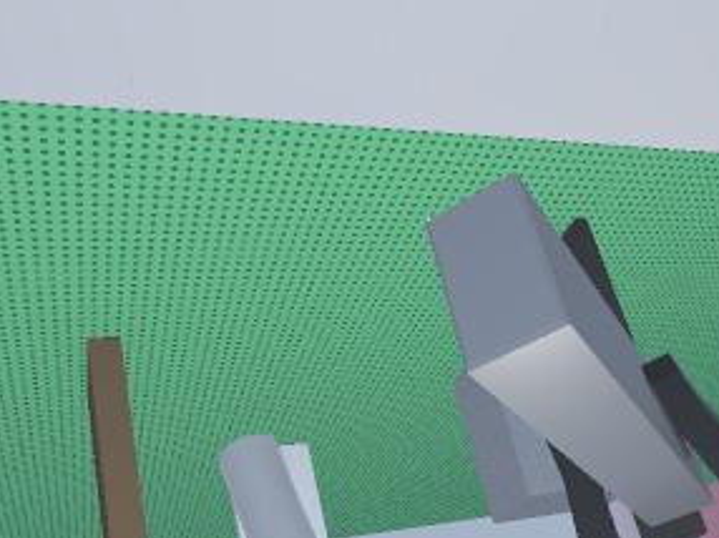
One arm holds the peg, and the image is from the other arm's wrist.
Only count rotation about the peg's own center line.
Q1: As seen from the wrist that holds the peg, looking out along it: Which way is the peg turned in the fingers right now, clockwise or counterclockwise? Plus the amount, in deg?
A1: Counterclockwise, 3.8 degrees
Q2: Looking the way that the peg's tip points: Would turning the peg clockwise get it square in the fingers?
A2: Yes
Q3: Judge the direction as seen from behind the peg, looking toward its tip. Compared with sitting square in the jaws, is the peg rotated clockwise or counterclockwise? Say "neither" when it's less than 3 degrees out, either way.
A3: Counterclockwise
